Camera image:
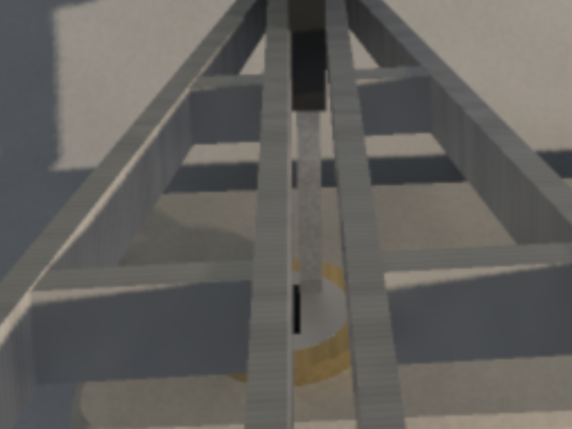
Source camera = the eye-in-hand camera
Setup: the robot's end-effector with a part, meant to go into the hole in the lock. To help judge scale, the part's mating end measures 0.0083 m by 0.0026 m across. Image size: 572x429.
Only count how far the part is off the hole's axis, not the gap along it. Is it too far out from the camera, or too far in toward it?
Too far out from the camera, 3.8 mm.

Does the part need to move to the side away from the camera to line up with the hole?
No
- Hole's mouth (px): [285, 309]
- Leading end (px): [310, 285]
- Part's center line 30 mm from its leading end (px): [306, 36]

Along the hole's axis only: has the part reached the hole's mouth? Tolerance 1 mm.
Yes
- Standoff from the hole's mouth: 0.0002 m
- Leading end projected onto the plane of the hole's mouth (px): [310, 287]
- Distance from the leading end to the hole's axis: 0.0048 m
